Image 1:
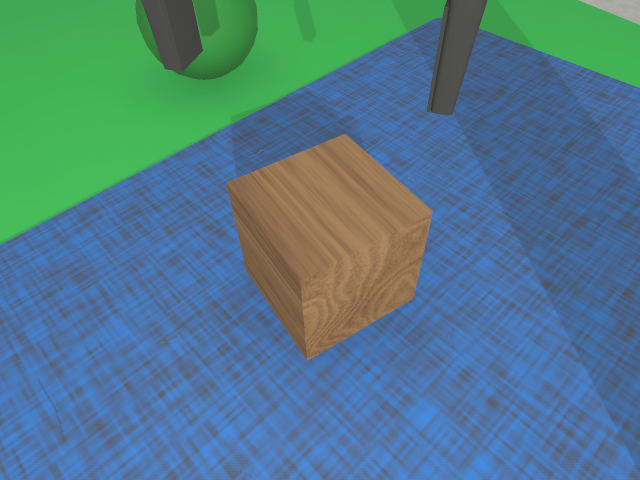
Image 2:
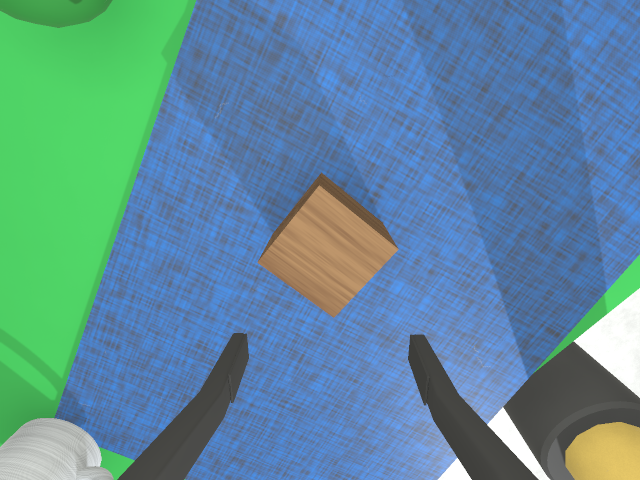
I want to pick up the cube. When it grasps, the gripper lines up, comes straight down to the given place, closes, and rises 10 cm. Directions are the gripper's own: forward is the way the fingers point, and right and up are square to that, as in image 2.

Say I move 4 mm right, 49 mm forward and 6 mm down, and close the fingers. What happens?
The fingers miss it, and close on air.

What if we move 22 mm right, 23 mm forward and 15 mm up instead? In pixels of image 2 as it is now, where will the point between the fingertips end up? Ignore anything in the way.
(381, 283)

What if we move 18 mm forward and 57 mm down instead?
(328, 425)

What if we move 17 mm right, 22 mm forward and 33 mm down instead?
(364, 378)

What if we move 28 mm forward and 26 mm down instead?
(328, 356)

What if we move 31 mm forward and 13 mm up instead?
(328, 277)

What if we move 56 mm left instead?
(176, 345)

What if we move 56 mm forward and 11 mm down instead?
(328, 298)

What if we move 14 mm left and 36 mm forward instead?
(297, 299)
